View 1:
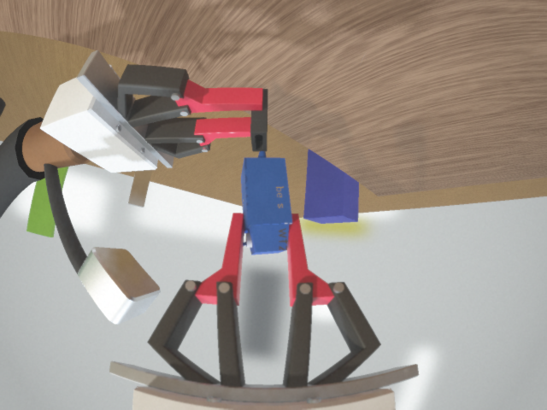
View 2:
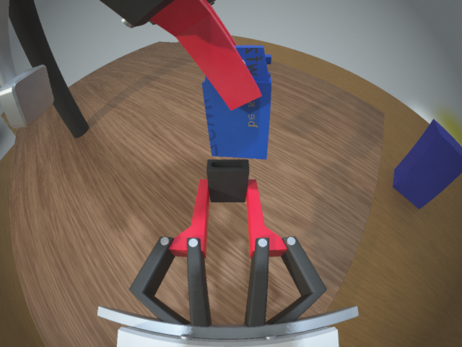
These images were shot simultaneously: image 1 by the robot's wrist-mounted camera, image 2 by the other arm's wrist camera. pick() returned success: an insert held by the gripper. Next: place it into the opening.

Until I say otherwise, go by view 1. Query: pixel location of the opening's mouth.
(259, 143)
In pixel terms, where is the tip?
(260, 158)
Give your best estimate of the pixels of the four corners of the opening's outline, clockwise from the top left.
(254, 134), (262, 134), (263, 150), (255, 150)
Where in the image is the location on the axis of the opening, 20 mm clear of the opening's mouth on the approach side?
(258, 174)
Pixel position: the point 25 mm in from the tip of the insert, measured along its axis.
(263, 197)
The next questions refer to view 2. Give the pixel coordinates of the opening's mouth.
(227, 164)
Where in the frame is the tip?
(241, 154)
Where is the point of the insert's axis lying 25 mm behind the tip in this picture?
(240, 113)
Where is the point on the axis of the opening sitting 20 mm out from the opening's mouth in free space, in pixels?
(227, 136)
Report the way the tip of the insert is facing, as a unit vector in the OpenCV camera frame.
[0.06, 0.71, 0.70]
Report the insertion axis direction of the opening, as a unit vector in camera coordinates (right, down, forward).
[0.00, 0.64, 0.77]
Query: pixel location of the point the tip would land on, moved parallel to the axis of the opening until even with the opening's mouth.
(241, 163)
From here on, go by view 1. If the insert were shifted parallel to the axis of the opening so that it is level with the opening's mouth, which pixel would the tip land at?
(260, 148)
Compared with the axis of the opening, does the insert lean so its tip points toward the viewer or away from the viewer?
away
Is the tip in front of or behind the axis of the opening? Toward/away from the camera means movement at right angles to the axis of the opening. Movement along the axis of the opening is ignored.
behind
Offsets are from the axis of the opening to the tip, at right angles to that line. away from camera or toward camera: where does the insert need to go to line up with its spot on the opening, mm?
toward camera, 7.5 mm
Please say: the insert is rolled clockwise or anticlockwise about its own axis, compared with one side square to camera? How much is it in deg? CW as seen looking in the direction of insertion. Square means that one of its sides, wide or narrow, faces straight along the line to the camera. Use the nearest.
11° clockwise
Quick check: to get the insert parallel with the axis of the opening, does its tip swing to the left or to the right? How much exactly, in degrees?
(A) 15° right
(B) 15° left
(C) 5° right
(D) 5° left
C
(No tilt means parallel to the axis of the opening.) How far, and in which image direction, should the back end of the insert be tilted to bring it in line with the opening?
5° to the left
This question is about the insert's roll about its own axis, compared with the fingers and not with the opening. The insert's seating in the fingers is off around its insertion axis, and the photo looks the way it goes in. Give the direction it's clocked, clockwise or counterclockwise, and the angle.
clockwise, 9°
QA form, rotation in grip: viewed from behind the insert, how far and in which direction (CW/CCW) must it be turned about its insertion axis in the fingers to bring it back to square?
9° CCW
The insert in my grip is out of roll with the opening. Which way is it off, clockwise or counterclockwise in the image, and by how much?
Clockwise, by 10°.
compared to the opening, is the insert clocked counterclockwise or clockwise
clockwise
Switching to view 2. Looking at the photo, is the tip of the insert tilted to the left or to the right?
To the right.
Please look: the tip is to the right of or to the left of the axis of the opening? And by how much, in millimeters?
7.5 mm right
